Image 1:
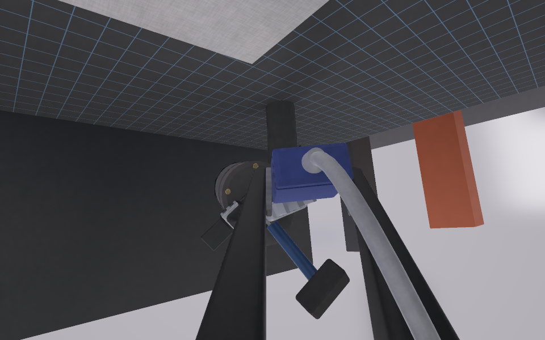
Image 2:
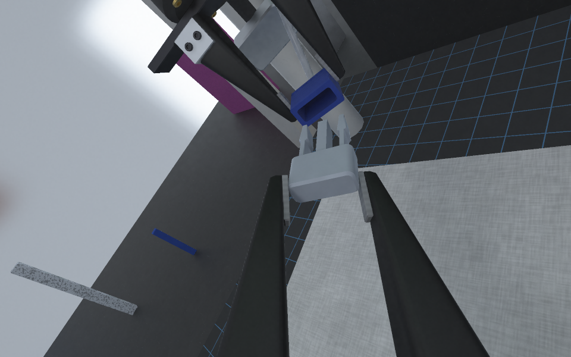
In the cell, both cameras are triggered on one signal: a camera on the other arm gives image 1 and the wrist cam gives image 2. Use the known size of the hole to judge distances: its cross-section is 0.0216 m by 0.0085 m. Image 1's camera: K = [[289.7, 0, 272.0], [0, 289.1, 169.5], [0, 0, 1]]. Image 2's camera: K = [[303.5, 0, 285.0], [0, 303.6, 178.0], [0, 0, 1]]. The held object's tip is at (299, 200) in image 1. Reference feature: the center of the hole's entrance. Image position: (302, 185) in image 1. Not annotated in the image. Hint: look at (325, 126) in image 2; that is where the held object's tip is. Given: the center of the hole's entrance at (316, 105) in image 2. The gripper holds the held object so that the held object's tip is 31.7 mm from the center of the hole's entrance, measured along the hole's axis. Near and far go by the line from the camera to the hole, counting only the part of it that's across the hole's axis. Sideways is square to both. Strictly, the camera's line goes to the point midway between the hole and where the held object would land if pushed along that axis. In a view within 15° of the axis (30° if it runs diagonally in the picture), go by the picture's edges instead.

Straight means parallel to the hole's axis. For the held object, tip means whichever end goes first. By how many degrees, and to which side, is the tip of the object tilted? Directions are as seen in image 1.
12° to the right

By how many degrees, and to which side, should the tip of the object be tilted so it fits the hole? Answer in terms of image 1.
12° to the left

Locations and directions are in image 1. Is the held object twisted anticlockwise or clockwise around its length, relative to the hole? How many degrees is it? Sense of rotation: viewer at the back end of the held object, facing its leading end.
Clockwise, 17°

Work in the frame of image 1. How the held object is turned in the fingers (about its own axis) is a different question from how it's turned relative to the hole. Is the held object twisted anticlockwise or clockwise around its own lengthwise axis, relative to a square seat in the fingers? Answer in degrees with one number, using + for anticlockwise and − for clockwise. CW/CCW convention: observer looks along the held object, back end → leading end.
22

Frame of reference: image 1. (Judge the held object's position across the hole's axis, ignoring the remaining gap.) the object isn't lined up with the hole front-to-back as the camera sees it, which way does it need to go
forward, toward the camera

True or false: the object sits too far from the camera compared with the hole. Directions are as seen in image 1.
True
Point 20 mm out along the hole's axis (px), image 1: (296, 195)
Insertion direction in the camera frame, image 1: [0.04, -0.32, -0.95]
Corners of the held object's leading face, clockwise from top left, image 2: (302, 125), (343, 113), (348, 128), (308, 139)
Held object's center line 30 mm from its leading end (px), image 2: (323, 173)
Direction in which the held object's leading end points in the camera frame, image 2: [0.12, -0.70, 0.70]
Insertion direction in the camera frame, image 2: [0.04, -0.56, 0.83]
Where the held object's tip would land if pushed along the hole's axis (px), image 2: (321, 102)
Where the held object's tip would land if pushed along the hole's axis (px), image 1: (308, 184)

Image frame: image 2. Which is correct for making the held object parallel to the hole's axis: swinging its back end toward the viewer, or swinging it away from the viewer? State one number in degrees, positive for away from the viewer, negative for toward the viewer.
-10

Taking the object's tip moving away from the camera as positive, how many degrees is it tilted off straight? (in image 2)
-10°
